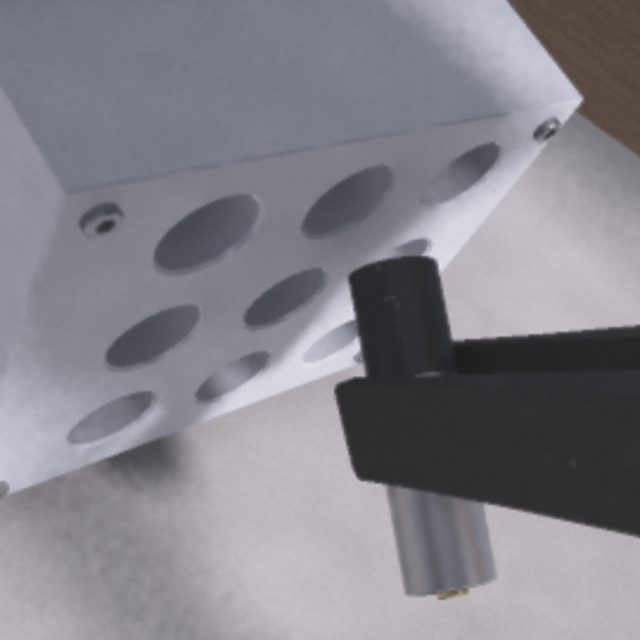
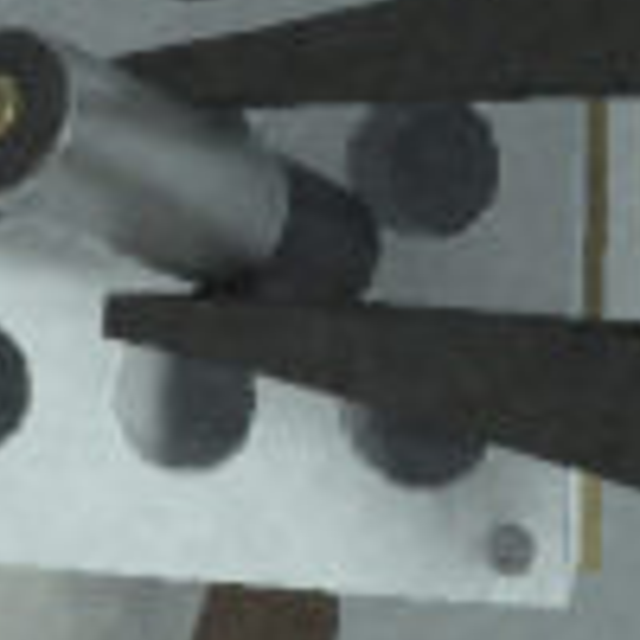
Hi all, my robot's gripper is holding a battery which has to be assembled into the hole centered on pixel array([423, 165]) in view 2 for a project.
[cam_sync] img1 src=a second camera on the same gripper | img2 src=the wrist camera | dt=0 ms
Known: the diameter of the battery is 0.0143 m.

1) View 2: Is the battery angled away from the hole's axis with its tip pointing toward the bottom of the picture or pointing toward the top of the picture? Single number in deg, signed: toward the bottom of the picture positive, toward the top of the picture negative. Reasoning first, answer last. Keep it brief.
Tip at (317, 253)
30 mm back along its center line: (145, 176)
If it were straight, that would be at (252, 262)
The difference has a component of 85.5 px toward the top of the picture
At about 11.99 px/mm, that's 85.5 / 11.99 = 7.1 mm
Its rear end leans asin(7.1 / 30) = 14° that way, so its tip points toward the bottom of the picture
Answer: 14
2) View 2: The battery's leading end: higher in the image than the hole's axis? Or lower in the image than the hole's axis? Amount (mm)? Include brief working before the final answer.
Tip at (317, 253), hole at (423, 165)
Gap along the axis ≈ 7.3 mm
Pushed straight in, it lands at (330, 252)
Its miss has a component of 86.3 px toward the bottom of the picture
Scale that way ≈ 9.84 px/mm
Offset = 86.3 / 9.84 = 8.8 mm
Answer: lower, 8.8 mm
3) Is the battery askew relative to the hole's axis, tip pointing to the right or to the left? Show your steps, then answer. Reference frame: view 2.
Tip at (317, 253)
30 mm back along its center line: (145, 176)
If it were straight, that would be at (252, 262)
The difference has a component of 114.3 px to the left
At about 11.62 px/mm, that's 114.3 / 11.62 = 9.8 mm
Its rear end leans asin(9.8 / 30) = 19° that way, so its tip points to the right
Answer: right
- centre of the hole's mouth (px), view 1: (350, 203)
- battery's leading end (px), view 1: (392, 267)
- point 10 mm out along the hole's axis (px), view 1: (386, 257)
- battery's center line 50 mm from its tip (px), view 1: (451, 587)
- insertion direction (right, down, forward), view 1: [-0.54, -0.81, 0.23]
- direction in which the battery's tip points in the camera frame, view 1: [-0.18, -0.97, 0.13]
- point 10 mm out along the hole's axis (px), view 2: (410, 163)
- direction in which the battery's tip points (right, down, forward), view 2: [0.54, 0.27, 0.79]
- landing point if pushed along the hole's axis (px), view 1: (367, 231)
